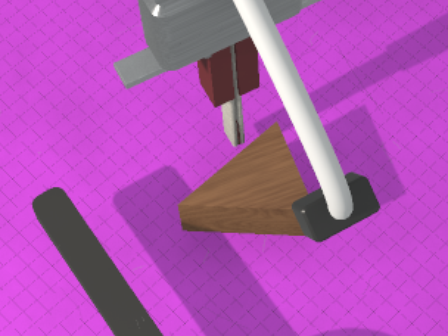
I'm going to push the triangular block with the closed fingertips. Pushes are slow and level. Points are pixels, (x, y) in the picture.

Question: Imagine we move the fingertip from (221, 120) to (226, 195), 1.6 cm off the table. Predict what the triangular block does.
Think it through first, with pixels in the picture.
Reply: In the picture, it goes mostly down.
The center of mass is at (257, 191).
The push's line passes left of the center of mass.
Pushing down, left of the center of mass, turns it counterclockwise.
Answer: It slides, and turns counterclockwise by about 25° (seen from above).
